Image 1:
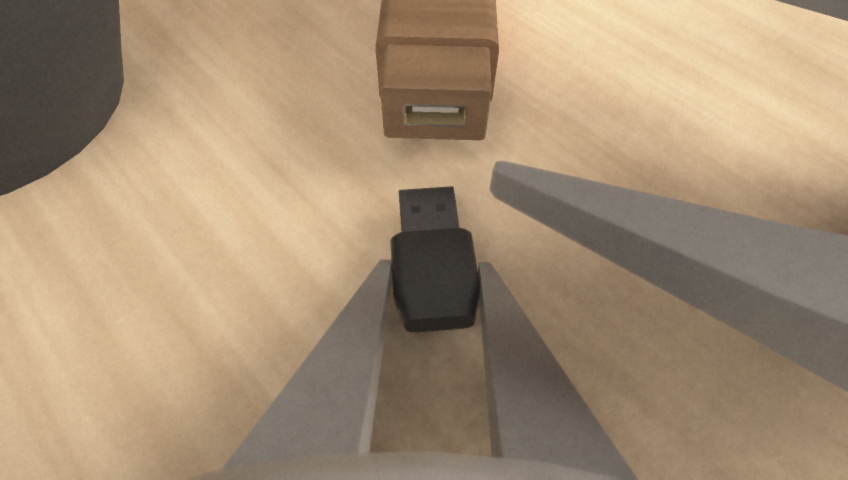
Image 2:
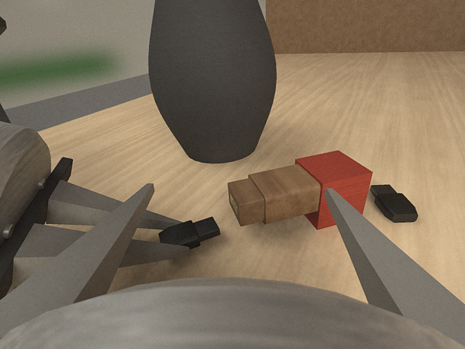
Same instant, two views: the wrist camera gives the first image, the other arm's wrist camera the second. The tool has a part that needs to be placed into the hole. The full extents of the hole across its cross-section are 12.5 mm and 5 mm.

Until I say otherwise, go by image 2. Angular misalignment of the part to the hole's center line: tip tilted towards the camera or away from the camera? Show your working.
If it were straight, the part would be seen about 84° from end-on
It's seen about 80° from end-on
Its tail end leans 84 - 80 = 4° towards the camera, so its tip points away from the camera
=> Away
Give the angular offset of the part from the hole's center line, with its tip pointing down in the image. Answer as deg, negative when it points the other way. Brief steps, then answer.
Tip at (216, 225)
20 mm back along its center line: (181, 237)
If it were straight, that would be at (180, 234)
The difference has a component of 3.0 px down in the image
At about 1.89 px/mm, that's 3.0 / 1.89 = 1.6 mm
Its tail end leans asin(1.6 / 20) = 5° that way, so its tip points up in the image
=> -5
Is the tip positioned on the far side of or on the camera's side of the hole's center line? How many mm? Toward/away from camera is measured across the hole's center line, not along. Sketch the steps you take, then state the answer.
Image 2: tip at (216, 225), hole at (233, 203)
Image 1: tip at (426, 193), hole at (435, 115)
Let g be the gap along the axis, d the offset away from image 2's camera, and s the offset downward in image 2
s ≈ 9.0 mm
In image 2 it looks 12.0 mm out along the axis: 0.98 g + 0.18 d - 0.01 s = 12.0
In image 1 it looks -1.4 mm across the axis (right is positive): -0.77 d + 0.64 s = -1.4
Solving: g = 10.6 mm, d = 9.3 mm
=> Far side, 9.3 mm
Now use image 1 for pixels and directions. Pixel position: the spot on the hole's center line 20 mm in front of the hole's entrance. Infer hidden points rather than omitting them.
(432, 190)
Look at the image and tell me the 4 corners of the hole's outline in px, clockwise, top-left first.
(404, 105), (465, 107), (464, 125), (405, 123)
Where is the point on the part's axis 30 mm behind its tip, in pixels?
(439, 319)
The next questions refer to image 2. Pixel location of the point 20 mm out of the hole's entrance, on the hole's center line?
(196, 212)
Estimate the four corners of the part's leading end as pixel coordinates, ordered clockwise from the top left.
(212, 216), (219, 228), (220, 235), (213, 222)
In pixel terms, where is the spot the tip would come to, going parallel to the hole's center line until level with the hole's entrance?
(234, 220)
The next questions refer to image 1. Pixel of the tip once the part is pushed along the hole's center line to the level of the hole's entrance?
(427, 157)
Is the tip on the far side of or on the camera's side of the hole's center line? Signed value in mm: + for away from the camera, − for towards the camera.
13.0
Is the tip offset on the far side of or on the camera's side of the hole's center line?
Far side
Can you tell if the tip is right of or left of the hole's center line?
Left
